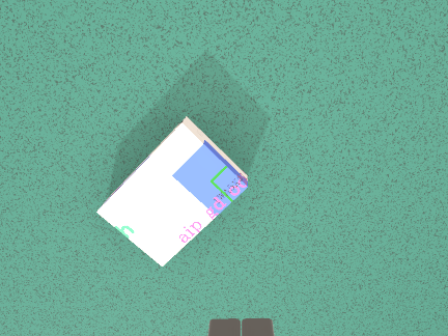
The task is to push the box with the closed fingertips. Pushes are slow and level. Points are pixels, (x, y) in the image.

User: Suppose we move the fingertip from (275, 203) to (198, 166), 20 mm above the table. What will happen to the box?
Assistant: It slides, and turns counterclockwise by about 35° (seen from above).
